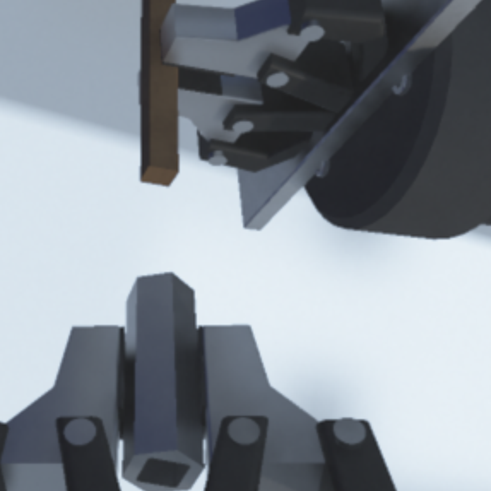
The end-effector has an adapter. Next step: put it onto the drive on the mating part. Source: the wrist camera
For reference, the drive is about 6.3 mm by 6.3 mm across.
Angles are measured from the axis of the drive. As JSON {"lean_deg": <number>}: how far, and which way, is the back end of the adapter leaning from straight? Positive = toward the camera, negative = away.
{"lean_deg": 20}
